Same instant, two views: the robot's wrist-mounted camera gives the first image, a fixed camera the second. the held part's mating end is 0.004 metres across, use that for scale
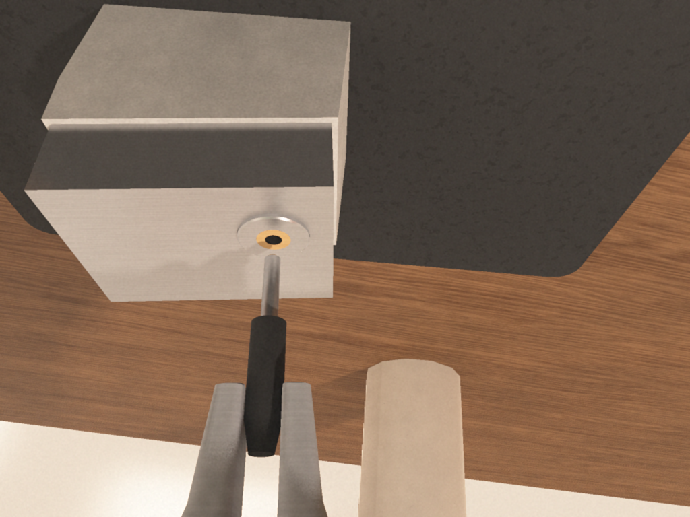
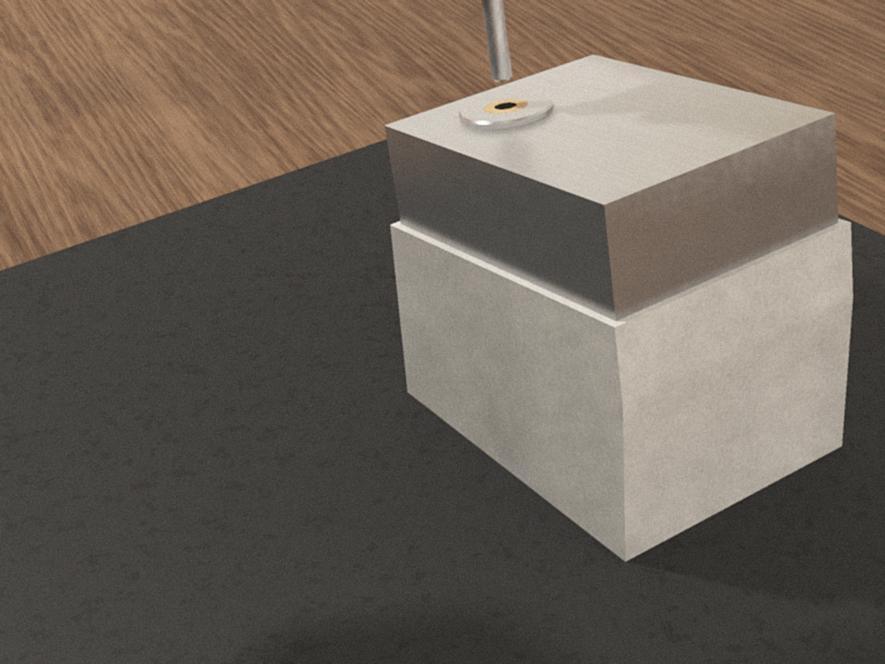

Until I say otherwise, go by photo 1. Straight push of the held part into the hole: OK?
Yes. It's lined up and straight, so push it straight in.
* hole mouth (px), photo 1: [273, 239]
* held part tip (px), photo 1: [272, 257]
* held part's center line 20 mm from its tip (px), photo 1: [268, 331]
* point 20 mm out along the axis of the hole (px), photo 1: [270, 310]
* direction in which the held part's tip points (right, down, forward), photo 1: [-0.03, -0.84, 0.54]
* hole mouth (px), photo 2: [505, 106]
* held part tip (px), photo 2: [502, 79]
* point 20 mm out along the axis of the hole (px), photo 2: [492, 4]
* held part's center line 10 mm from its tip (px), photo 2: [495, 28]
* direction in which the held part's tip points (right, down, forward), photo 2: [0.14, 0.89, 0.44]
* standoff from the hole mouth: 5.3 mm
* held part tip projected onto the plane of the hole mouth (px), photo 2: [505, 106]
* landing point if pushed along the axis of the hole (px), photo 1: [273, 239]
